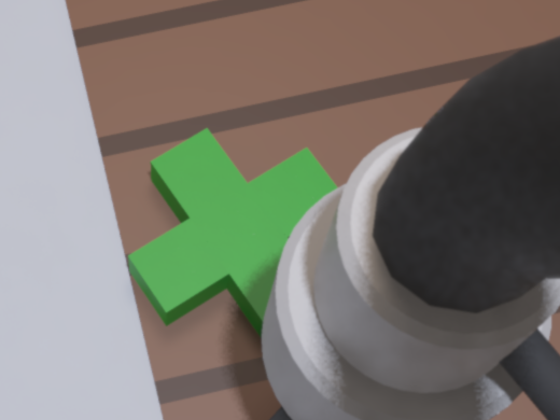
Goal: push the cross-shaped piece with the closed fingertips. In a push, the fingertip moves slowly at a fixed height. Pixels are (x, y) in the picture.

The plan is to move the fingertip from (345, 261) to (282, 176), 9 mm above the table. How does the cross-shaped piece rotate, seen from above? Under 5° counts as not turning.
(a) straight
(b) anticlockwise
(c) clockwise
b
